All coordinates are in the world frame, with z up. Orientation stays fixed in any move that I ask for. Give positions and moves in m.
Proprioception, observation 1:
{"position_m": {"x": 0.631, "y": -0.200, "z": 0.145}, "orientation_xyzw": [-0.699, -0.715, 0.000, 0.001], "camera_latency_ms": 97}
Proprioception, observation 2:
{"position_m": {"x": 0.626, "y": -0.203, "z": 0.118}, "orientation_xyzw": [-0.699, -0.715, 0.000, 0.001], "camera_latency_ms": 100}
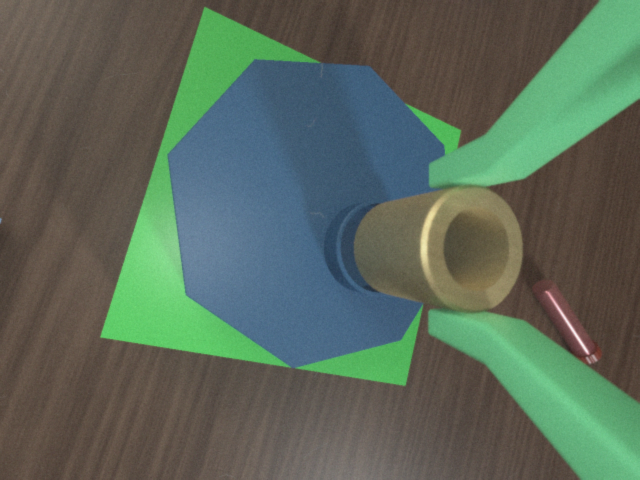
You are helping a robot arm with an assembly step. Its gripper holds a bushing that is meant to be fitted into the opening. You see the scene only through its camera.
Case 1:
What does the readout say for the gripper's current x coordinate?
0.626
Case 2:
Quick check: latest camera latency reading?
100 ms
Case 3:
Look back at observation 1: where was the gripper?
{"x": 0.631, "y": -0.200, "z": 0.145}
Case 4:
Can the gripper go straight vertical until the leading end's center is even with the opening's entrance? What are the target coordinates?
{"x": 0.626, "y": -0.203, "z": 0.110}
